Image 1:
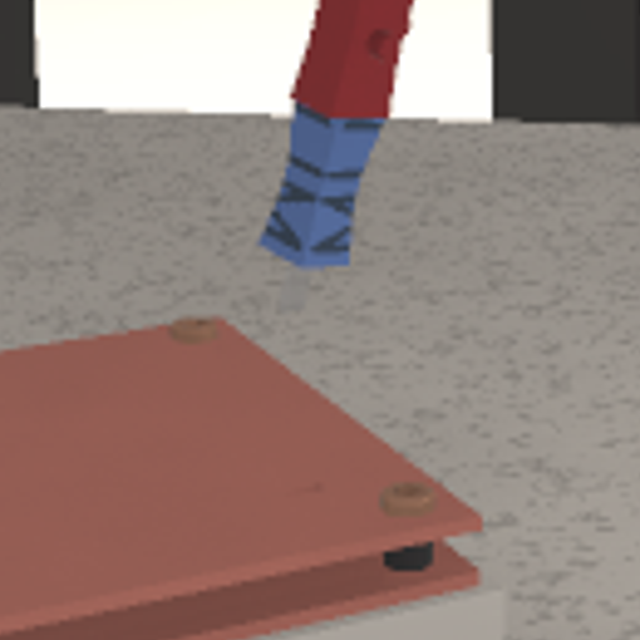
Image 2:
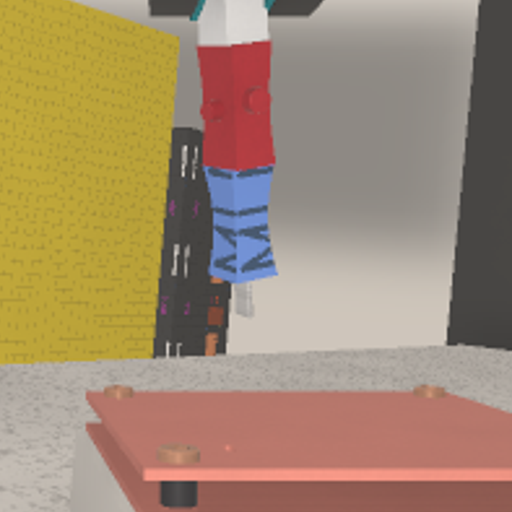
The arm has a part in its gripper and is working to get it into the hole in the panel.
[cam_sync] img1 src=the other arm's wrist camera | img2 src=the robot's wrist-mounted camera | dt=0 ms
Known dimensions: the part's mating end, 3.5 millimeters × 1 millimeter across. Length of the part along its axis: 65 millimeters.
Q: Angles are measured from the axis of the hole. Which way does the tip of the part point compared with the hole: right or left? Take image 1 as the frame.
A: Left
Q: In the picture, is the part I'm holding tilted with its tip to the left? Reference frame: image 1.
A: Yes
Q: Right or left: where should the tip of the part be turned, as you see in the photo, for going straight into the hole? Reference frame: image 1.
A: right
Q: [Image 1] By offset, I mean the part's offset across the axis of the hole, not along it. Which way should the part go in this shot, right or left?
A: It should go right.
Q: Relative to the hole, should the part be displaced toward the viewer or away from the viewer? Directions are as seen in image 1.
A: Toward the viewer
